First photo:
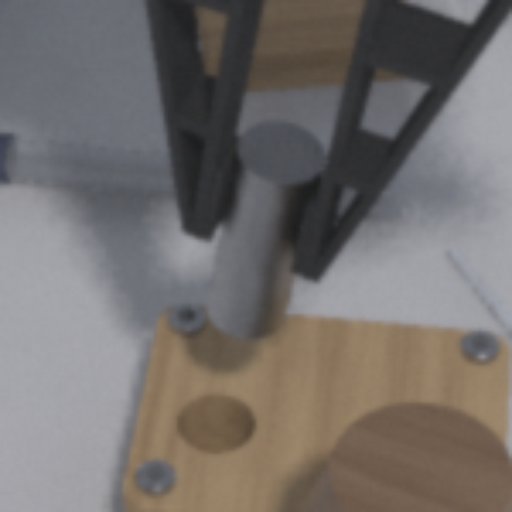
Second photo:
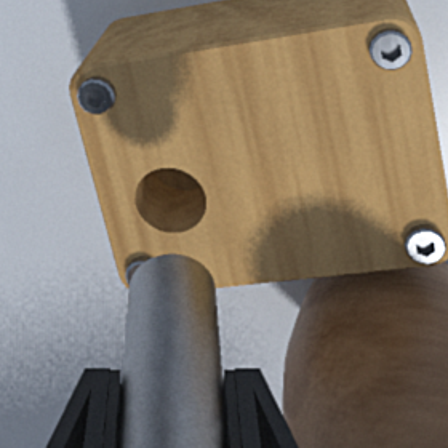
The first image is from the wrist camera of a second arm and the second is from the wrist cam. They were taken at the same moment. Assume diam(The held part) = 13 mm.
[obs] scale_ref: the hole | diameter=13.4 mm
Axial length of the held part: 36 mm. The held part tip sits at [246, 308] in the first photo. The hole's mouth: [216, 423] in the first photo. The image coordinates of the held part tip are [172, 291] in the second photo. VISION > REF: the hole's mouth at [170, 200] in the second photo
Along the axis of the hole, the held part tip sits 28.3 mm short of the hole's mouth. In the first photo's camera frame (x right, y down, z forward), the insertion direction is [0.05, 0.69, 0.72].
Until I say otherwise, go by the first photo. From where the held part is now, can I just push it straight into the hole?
No. Swing the held part's back end 8° left and 4° away from the camera, pivoting on its leading end. Shift the held part 5.0 mm left. Then push it straight in.
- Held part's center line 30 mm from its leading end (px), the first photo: [275, 179]
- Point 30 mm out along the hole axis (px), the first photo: [215, 300]
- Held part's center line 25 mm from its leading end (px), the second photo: [172, 427]
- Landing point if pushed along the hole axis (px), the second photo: [195, 194]
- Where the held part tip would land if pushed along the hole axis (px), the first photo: [245, 423]
